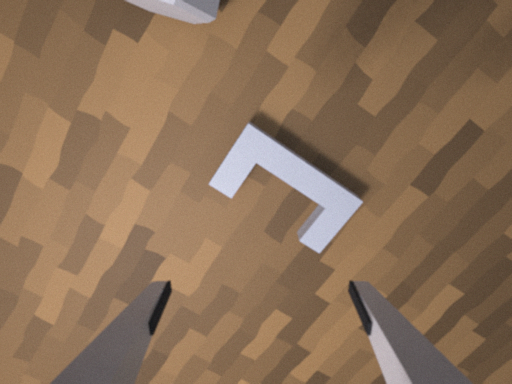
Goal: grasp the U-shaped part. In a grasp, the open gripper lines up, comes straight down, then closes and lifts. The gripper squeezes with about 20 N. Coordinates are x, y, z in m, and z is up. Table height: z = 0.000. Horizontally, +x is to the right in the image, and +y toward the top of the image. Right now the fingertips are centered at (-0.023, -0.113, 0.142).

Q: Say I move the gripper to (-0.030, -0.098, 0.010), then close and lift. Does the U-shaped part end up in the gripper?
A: No.

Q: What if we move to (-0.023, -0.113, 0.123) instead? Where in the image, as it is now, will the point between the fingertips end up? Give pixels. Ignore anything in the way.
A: (259, 257)

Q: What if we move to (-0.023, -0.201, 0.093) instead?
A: (258, 358)

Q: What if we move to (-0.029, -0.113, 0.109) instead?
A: (245, 242)

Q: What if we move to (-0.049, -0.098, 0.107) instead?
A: (203, 211)

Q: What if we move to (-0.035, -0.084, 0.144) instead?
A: (223, 214)

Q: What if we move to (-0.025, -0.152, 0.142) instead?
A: (252, 365)

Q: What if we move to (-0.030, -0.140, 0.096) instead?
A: (246, 275)

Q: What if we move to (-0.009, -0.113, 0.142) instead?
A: (298, 285)
